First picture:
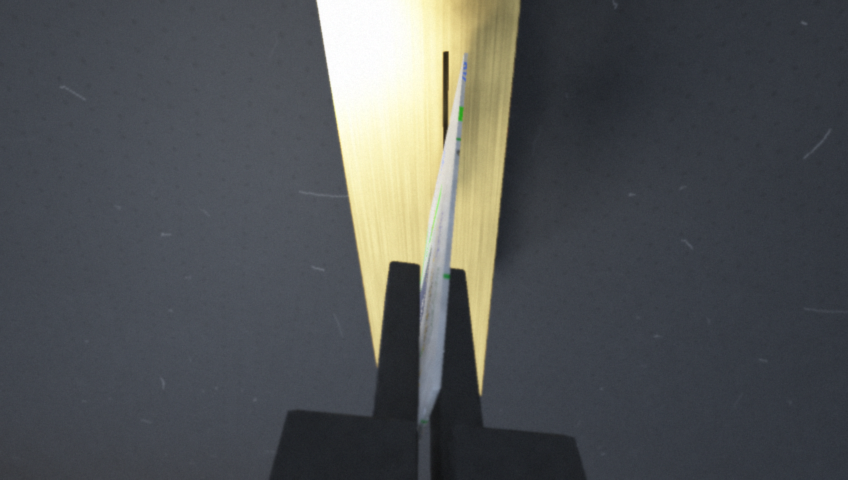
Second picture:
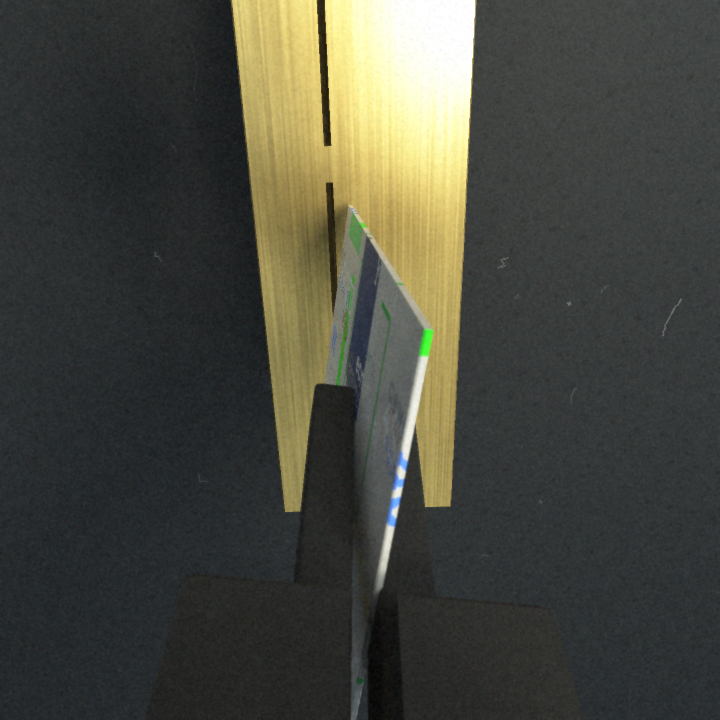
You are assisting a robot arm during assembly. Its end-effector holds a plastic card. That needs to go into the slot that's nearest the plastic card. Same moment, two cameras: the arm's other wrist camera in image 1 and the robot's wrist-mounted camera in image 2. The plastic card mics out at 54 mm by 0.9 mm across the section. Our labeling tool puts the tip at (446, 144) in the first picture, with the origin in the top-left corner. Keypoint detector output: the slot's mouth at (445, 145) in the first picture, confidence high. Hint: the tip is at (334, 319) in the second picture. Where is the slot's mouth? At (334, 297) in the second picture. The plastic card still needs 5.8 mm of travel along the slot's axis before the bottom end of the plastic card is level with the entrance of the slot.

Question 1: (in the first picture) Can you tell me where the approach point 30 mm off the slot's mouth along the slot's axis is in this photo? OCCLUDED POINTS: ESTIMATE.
(446, 208)
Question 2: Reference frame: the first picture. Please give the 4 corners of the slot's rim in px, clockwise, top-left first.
(442, 54), (449, 53), (447, 215), (442, 215)
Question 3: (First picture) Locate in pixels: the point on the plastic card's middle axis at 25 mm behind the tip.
(439, 204)
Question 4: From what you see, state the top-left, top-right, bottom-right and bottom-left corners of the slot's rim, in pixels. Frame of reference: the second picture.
(325, 186), (333, 185), (342, 392), (336, 392)
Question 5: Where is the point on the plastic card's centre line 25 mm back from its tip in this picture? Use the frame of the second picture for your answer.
(342, 358)
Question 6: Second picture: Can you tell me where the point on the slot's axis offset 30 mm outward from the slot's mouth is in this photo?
(332, 350)
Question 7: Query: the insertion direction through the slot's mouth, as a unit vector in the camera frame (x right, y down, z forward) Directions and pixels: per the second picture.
[-0.02, -0.45, 0.90]
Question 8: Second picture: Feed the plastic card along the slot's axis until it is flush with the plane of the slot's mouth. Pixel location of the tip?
(335, 310)
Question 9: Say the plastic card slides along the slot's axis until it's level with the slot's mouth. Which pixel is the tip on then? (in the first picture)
(445, 134)
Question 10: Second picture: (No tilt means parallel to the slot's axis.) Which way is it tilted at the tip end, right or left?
left
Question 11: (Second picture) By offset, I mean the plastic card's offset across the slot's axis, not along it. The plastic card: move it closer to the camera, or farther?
Closer
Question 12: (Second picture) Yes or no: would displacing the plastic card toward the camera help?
Yes
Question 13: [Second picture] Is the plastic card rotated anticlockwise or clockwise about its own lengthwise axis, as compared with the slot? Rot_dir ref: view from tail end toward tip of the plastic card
Clockwise
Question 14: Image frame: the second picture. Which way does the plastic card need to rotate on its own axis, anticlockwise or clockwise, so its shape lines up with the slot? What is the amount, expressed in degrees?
10° anticlockwise
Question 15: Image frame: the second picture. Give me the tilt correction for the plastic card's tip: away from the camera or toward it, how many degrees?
Toward the camera, 5°
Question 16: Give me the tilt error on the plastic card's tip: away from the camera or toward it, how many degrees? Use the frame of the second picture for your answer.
Away from the camera, 5°
